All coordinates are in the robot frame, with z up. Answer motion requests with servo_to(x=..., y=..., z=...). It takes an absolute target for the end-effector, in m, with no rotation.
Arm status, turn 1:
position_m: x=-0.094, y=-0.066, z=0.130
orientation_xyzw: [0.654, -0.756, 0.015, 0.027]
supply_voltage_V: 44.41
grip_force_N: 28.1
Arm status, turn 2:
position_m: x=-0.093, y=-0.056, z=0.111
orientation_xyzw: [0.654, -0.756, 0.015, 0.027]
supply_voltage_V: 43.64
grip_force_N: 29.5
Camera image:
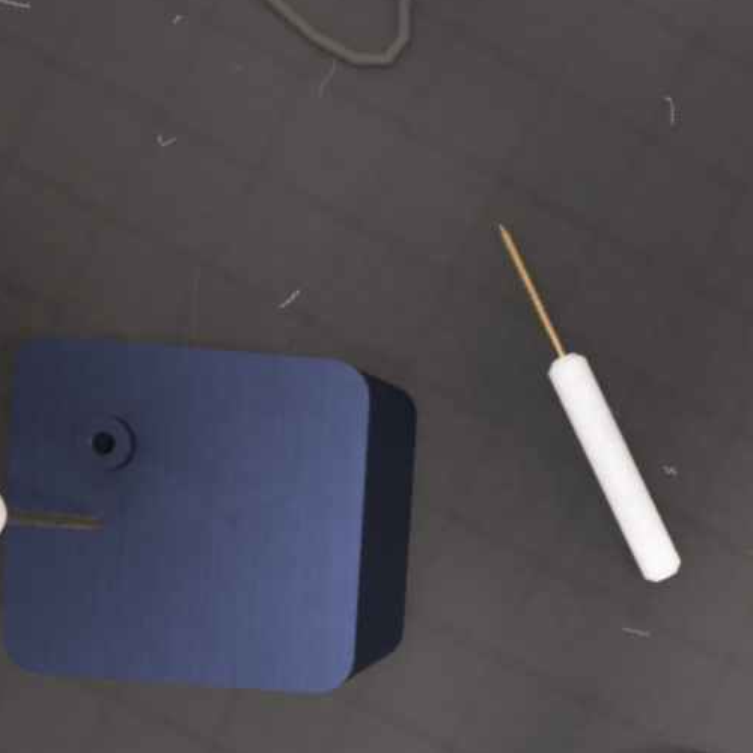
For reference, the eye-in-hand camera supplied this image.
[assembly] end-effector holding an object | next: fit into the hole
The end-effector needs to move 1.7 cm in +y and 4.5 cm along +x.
servo_to(x=-0.048, y=-0.039, z=0.111)

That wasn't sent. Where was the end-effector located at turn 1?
x=-0.094, y=-0.066, z=0.130

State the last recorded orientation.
[0.654, -0.756, 0.015, 0.027]
